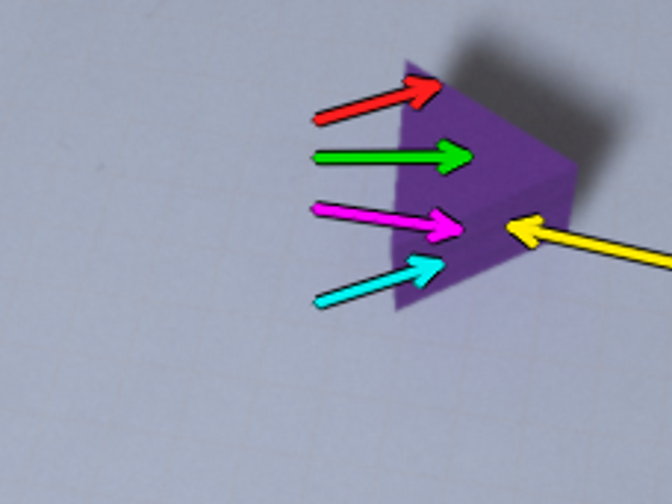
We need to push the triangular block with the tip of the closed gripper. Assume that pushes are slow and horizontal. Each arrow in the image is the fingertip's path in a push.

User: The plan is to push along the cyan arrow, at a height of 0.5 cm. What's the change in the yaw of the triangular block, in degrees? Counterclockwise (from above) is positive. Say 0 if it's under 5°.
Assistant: 43
